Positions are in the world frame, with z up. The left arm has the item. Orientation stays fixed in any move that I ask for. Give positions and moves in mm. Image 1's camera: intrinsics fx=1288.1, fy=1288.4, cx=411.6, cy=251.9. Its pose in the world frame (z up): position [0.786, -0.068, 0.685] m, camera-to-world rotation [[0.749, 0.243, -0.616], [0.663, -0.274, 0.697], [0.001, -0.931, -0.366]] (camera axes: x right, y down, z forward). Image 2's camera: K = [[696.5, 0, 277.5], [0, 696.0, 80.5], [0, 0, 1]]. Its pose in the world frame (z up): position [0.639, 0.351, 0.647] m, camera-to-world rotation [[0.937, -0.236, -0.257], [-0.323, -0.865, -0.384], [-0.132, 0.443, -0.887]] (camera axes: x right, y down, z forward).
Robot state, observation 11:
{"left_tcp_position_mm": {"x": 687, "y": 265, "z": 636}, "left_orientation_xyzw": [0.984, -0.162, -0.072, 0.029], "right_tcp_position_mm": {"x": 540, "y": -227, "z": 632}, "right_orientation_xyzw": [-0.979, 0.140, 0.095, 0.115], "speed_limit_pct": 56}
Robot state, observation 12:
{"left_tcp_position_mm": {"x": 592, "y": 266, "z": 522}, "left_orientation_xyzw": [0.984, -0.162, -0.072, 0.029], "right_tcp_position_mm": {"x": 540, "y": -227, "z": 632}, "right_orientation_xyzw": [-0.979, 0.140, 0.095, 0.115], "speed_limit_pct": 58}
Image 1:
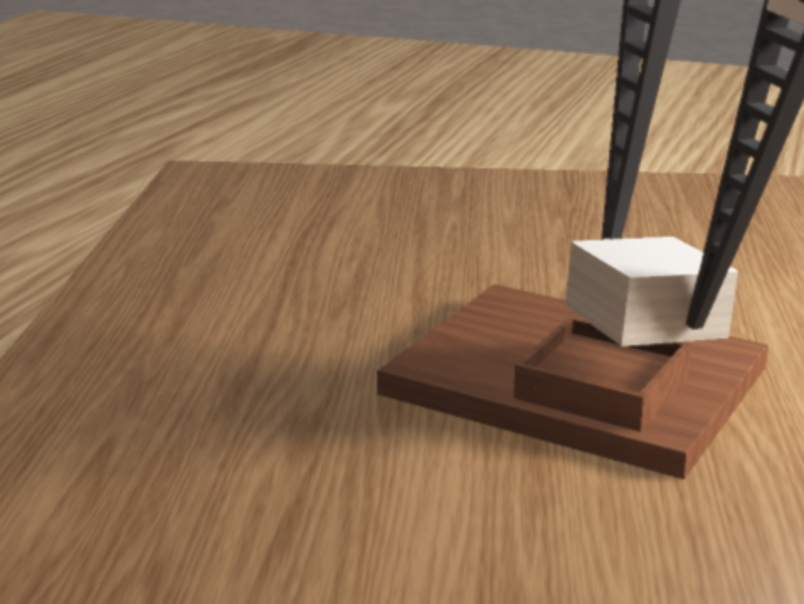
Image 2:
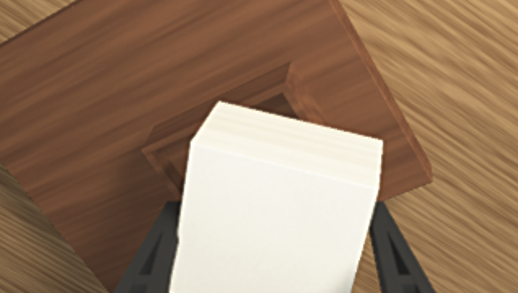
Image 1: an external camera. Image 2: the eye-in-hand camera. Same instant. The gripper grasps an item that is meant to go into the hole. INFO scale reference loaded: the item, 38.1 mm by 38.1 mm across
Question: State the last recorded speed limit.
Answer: 58%
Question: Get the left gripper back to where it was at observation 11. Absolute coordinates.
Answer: {"x": 687, "y": 265, "z": 636}
